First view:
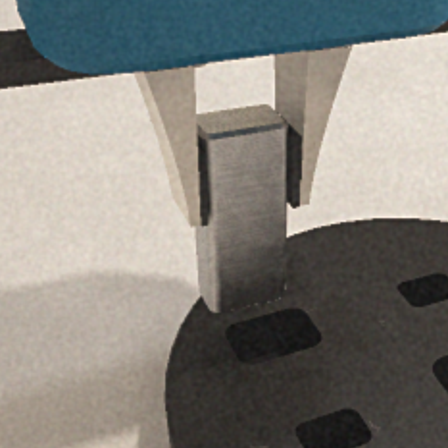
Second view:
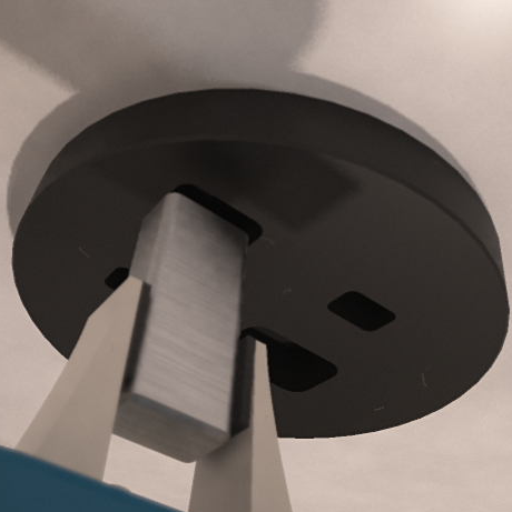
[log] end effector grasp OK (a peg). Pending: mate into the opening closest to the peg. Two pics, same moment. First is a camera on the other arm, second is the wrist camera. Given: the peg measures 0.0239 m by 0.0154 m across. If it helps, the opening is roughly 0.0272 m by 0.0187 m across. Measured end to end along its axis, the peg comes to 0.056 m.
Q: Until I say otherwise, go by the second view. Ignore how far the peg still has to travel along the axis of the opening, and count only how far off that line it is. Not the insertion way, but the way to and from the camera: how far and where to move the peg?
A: 10.2 mm farther from the camera

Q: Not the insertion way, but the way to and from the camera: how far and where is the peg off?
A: 10.2 mm too close to the camera

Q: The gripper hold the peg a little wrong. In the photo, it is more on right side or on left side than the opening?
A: Left side

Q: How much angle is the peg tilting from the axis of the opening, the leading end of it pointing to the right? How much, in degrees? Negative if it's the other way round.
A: -4

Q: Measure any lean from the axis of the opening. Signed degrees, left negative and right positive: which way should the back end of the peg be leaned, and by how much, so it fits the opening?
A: -4°

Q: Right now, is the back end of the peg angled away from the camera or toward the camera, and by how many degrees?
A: Toward the camera, 4 degrees

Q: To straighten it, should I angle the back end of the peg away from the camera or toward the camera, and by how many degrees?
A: Away from the camera, 4 degrees
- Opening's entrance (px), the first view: [273, 335]
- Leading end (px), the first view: [242, 294]
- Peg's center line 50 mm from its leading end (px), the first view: [238, 139]
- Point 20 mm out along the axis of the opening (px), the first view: [274, 284]
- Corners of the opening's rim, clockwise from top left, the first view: [220, 327], [301, 304], [327, 342], [243, 368]
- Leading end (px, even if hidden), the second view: [195, 227]
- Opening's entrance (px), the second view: [208, 222]
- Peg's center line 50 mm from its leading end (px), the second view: [165, 406]
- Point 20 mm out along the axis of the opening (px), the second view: [194, 279]
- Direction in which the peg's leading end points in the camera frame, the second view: [0.07, -0.71, 0.71]
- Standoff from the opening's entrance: 12.0 mm
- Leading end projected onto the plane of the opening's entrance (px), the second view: [204, 193]
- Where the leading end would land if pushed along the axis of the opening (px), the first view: [242, 323]
